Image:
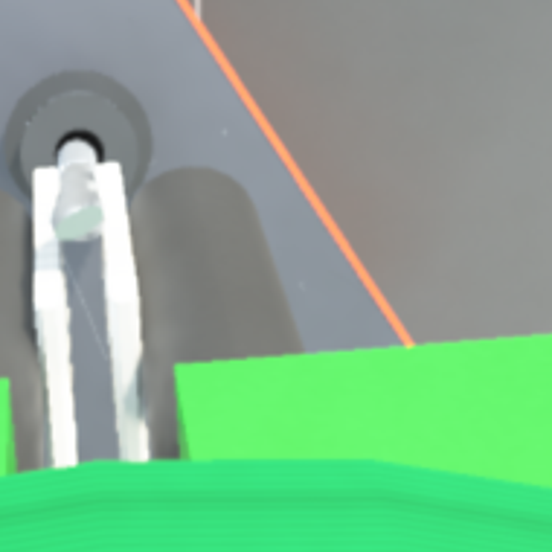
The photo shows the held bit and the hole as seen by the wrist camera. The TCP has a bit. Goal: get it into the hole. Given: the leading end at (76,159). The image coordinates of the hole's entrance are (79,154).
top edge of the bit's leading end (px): (76,141)
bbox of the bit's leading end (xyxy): [58, 141, 95, 177]
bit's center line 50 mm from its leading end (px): (78,212)
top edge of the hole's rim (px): (79,128)
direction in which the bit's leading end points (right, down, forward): [-0.05, -0.04, 1.00]
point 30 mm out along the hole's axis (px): (82,178)

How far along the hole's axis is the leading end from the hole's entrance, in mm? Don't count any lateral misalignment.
Can't tell exactly from nearly end-on: probably 0 to 17 mm. A look from the side would help.
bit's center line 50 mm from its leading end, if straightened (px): (81,212)
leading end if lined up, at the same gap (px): (80,159)
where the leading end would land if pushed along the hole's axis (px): (76,154)

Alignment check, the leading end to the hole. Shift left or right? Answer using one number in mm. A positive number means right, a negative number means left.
+0.3

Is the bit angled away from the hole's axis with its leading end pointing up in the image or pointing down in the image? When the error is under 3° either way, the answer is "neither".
neither

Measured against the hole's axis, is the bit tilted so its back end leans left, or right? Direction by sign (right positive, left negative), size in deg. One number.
-0.2
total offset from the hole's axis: 0.3 mm
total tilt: 0.2°
